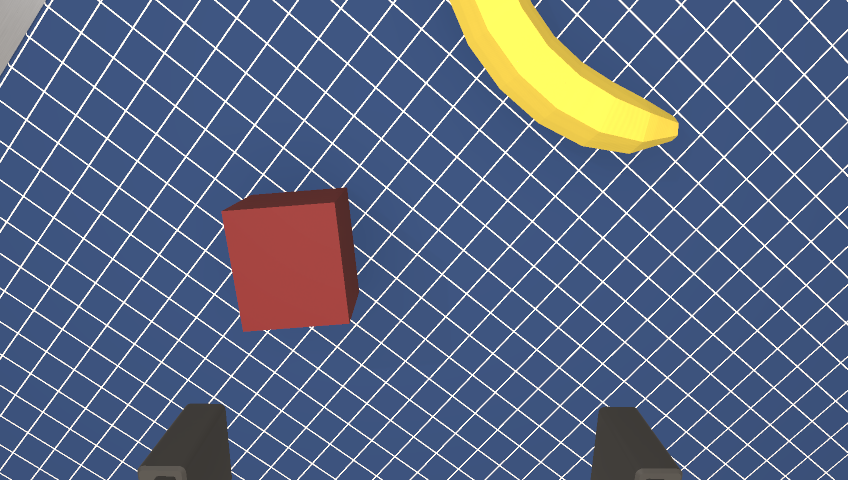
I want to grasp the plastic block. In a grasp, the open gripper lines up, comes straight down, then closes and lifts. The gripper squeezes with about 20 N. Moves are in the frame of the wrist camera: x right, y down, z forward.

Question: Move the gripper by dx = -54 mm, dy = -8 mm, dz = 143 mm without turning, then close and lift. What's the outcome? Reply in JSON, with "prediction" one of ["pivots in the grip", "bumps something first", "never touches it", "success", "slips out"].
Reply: {"prediction": "success"}
